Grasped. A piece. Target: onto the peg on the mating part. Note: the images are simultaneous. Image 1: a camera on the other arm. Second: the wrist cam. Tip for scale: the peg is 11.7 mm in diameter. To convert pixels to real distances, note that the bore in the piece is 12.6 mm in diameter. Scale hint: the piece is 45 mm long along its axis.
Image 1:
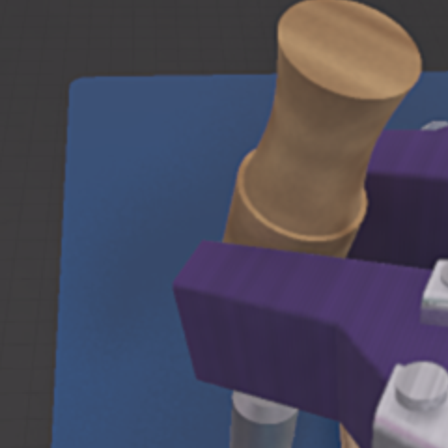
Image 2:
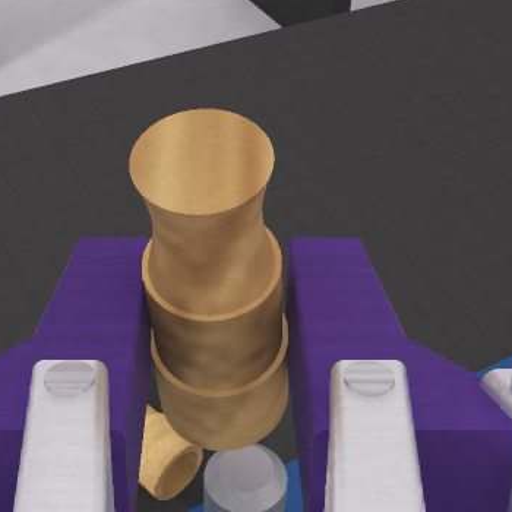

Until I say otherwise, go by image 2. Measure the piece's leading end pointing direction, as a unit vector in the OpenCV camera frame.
[0.05, 0.68, 0.73]
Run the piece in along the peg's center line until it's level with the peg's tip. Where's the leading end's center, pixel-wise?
(222, 453)
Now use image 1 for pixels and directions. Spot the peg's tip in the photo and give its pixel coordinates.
(267, 389)
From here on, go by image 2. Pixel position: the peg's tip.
(245, 468)
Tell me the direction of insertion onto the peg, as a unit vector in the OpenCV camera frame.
[-0.01, 0.81, 0.59]
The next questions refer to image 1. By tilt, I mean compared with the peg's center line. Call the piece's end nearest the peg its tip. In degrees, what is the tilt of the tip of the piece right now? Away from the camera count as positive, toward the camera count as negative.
+7°
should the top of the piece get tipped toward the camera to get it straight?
no
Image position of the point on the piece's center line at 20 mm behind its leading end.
(284, 243)
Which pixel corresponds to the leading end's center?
(252, 341)
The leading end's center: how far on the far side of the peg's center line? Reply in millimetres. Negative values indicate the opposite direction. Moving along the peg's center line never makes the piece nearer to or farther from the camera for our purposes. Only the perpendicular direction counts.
-2
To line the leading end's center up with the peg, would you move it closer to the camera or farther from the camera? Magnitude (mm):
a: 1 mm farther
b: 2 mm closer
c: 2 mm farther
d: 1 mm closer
c
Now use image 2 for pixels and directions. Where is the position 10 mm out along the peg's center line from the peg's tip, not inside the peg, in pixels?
(248, 421)
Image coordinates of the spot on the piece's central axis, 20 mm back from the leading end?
(215, 305)
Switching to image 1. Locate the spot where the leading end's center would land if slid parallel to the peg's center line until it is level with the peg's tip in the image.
(247, 398)
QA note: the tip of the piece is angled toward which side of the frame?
Left
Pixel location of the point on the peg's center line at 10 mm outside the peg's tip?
(272, 347)
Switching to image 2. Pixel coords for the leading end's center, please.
(224, 391)
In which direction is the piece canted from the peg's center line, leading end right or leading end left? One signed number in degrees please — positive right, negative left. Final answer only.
3
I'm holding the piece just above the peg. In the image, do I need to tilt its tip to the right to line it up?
No
